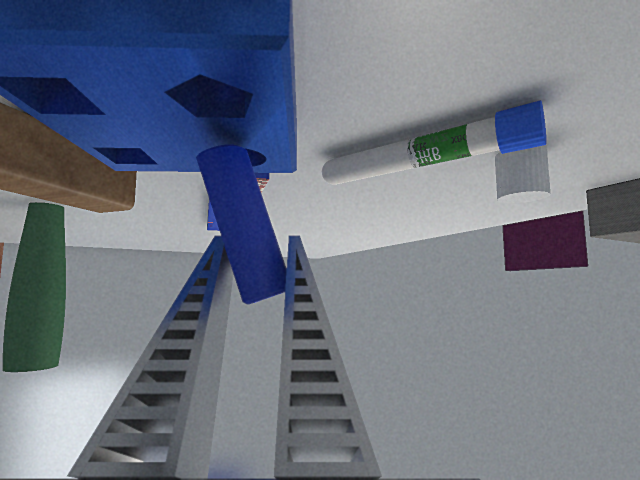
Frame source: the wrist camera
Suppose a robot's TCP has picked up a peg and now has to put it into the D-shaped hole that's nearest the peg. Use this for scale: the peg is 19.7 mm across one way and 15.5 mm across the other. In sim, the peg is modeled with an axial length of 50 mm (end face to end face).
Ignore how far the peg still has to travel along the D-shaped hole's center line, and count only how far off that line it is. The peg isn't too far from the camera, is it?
No, it isn't.

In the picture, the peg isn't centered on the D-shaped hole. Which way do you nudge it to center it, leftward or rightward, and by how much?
Rightward, 7.3 mm

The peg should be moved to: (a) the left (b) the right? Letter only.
b

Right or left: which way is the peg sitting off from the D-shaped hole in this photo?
left

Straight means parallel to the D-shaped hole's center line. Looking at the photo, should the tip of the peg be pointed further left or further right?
It should be pointed further right.
